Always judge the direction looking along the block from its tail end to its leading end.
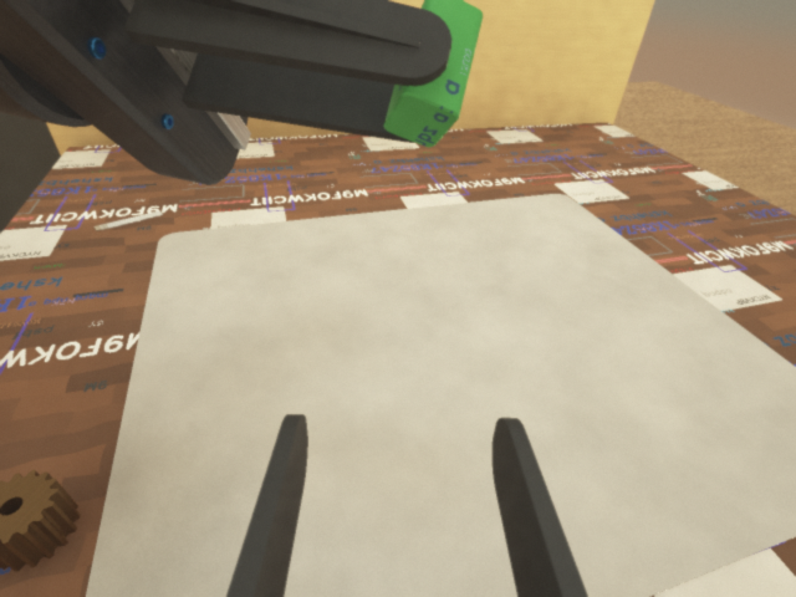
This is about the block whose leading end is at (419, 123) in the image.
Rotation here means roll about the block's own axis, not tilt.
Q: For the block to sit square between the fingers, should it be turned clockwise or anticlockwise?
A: clockwise
